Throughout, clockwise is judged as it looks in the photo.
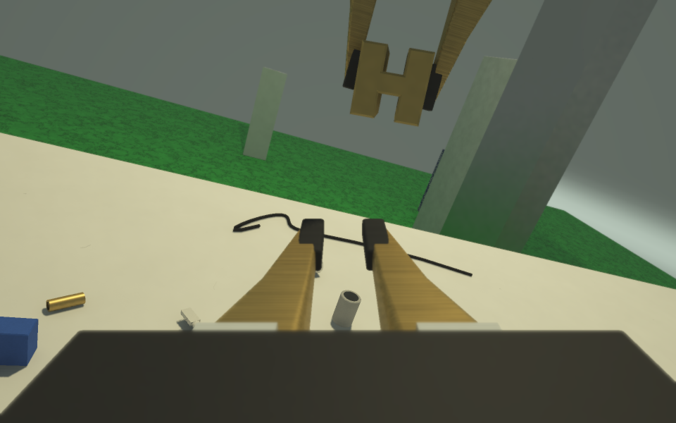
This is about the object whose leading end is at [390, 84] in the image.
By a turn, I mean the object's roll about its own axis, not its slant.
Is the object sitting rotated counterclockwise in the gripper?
yes
